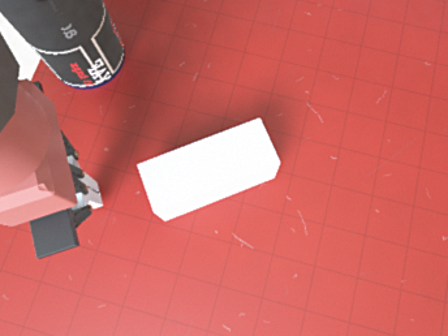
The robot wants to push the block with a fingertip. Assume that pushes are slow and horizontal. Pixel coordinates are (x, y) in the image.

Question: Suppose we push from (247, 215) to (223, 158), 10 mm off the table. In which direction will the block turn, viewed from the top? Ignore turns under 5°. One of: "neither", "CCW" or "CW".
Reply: CCW
